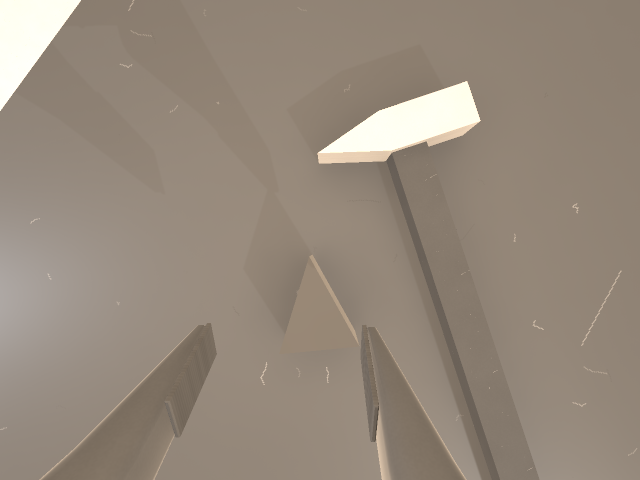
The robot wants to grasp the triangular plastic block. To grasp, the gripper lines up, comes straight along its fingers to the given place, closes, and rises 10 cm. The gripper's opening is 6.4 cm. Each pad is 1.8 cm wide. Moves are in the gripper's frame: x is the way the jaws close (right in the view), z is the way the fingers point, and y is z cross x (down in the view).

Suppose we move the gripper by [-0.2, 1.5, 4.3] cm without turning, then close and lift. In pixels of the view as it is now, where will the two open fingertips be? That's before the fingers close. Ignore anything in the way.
[239, 306] and [349, 308]

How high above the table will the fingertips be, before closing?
1.3 cm

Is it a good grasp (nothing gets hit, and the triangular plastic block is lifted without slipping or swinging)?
No.

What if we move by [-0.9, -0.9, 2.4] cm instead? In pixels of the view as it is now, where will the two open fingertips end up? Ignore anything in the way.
[209, 289] and [338, 290]

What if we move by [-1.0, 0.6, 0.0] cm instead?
[195, 348] and [338, 350]

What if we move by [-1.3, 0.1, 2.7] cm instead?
[208, 302] and [331, 303]
